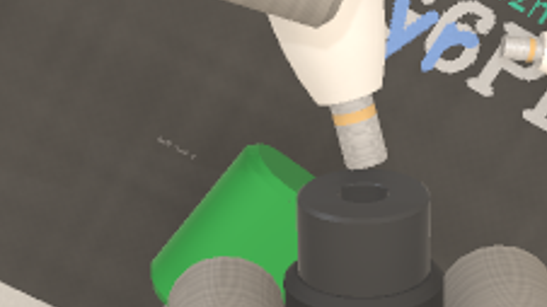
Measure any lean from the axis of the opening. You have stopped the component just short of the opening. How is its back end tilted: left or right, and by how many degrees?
Left, 14°
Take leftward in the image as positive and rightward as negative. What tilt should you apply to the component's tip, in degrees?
14°
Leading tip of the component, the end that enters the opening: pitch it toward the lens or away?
Away
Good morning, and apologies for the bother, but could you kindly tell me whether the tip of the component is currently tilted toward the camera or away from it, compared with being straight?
Toward
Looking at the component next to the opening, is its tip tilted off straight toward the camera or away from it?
Its tip is tilted off toward the camera.
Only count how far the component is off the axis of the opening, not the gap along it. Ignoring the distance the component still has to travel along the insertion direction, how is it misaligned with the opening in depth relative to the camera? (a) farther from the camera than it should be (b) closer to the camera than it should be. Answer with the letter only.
a
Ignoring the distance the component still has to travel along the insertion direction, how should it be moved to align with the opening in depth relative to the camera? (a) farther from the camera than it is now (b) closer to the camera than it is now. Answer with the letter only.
b
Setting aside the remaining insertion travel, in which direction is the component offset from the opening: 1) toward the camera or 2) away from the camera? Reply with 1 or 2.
2
